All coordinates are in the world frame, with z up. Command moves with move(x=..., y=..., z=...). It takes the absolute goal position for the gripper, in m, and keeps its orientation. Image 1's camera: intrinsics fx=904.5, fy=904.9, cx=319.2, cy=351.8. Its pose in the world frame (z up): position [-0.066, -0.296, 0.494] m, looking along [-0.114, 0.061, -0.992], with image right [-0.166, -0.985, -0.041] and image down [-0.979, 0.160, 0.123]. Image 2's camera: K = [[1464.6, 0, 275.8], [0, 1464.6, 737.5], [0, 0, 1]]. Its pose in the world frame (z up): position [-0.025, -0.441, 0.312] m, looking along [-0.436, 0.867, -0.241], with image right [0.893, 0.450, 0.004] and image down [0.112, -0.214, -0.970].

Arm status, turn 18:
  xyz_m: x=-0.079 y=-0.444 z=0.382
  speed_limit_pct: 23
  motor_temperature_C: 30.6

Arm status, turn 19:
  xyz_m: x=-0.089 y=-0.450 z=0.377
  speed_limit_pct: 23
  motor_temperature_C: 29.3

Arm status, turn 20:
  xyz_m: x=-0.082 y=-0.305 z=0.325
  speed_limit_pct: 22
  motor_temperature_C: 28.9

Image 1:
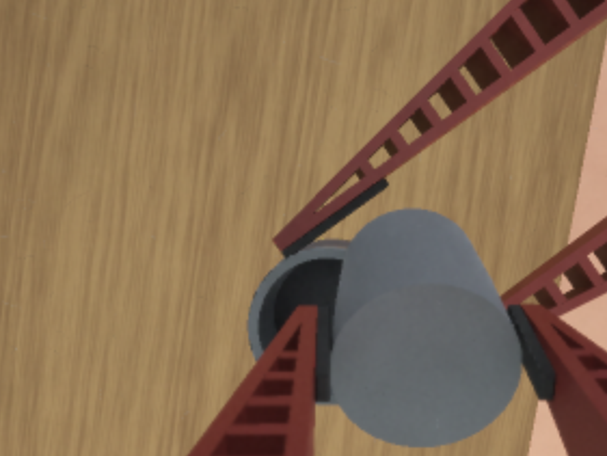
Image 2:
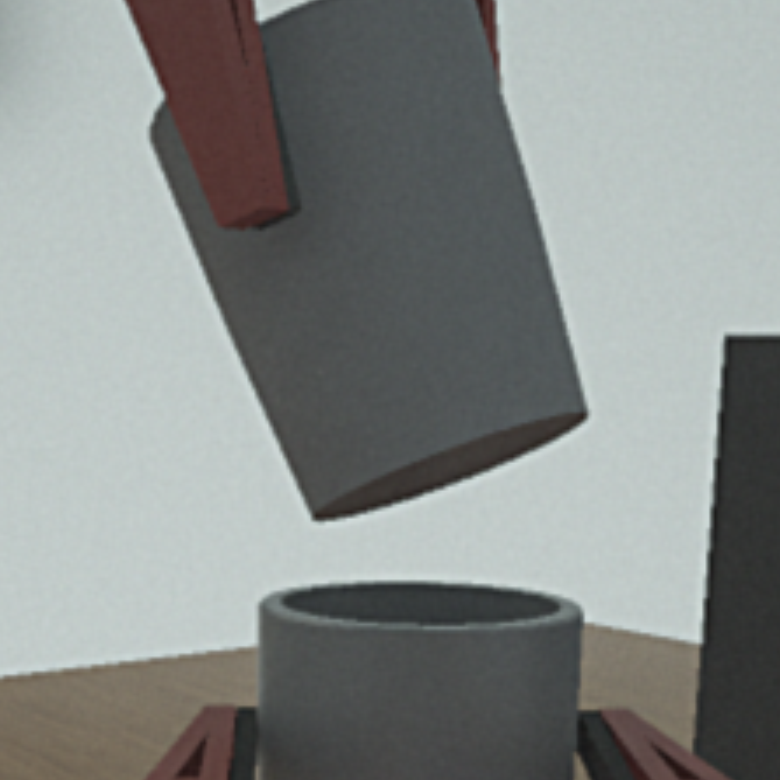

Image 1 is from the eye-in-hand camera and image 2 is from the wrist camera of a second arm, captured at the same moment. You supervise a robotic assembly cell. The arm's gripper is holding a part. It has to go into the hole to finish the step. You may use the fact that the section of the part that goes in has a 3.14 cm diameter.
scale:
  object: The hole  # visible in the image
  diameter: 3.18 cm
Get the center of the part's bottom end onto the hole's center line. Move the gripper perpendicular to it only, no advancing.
move(x=-0.092, y=-0.285, z=0.325)
